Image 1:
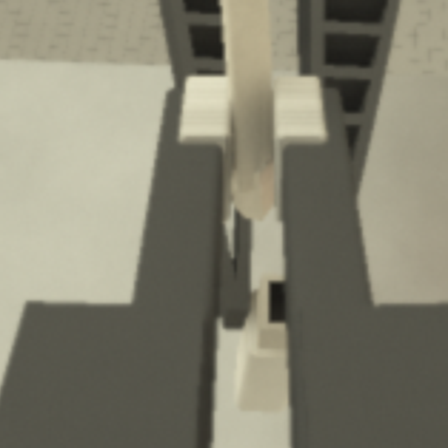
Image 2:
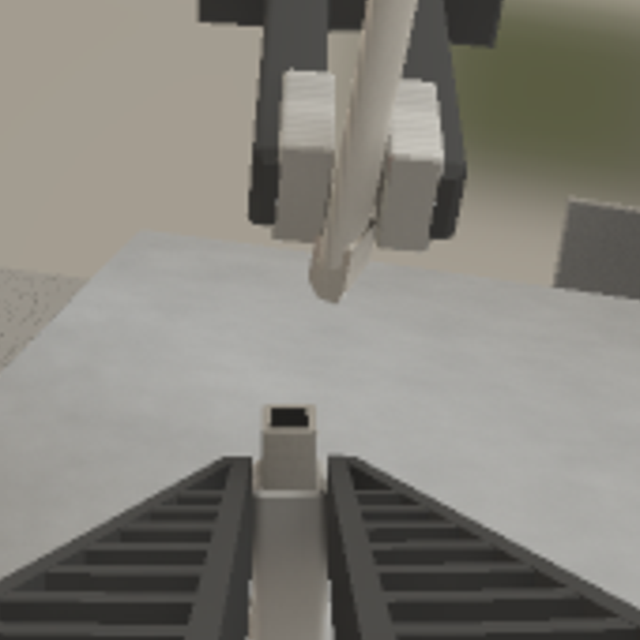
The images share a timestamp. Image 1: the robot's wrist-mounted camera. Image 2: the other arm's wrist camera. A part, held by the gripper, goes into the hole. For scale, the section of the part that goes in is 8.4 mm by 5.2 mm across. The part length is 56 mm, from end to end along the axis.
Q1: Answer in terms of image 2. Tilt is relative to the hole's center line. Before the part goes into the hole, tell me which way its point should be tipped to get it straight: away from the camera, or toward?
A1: Toward

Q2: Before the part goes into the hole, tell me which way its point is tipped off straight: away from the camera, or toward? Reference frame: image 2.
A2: Away

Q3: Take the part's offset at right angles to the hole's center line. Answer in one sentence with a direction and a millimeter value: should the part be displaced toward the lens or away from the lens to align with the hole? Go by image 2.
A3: It should be displaced 6.4 mm away from the lens.

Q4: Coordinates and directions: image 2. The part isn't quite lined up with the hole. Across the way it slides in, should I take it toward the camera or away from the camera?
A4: away

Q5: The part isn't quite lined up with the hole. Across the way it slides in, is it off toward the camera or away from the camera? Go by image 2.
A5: toward

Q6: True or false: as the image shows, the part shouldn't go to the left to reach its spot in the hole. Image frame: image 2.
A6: False

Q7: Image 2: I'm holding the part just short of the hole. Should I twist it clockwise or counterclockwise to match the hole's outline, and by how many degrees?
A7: Counterclockwise, 25 degrees.

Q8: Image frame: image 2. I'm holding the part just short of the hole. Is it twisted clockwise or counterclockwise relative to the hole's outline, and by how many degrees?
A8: Clockwise, 25 degrees.

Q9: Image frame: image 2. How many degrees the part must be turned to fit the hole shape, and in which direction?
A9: 25° counterclockwise

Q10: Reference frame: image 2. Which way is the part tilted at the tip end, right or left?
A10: Left

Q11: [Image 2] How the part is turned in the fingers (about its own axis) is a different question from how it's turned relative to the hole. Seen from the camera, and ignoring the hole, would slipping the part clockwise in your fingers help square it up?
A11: No

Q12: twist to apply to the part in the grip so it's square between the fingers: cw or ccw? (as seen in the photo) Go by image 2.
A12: ccw

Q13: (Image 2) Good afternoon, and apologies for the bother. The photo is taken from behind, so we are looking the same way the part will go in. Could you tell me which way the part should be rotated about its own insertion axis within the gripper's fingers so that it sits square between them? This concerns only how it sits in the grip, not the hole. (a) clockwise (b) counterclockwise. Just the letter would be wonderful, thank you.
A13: b
